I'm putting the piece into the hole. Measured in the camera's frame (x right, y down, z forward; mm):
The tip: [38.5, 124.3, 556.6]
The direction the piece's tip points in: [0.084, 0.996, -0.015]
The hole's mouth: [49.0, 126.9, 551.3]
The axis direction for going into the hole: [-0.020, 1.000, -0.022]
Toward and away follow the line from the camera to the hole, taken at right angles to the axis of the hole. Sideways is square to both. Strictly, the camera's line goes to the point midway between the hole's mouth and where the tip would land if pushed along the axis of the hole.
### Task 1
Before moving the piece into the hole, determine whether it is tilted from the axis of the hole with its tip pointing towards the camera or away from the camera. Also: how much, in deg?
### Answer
1° away
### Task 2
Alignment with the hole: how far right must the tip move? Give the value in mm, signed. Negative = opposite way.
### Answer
+10.9
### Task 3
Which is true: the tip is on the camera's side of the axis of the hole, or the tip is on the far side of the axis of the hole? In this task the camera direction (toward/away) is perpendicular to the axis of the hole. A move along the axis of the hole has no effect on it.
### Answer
Far side
